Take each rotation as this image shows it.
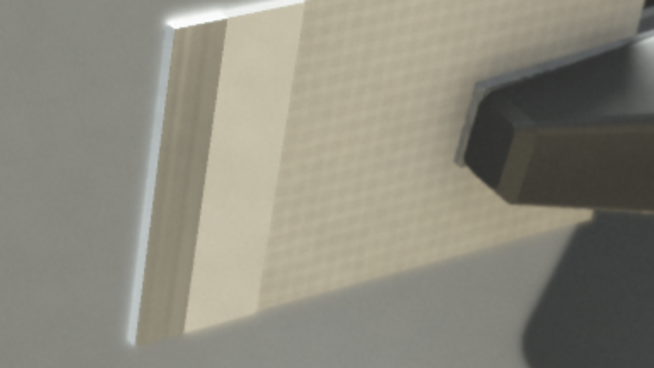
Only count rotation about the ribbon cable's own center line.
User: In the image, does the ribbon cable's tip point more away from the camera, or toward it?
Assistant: Toward
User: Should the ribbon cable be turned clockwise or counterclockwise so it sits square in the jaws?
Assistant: Clockwise
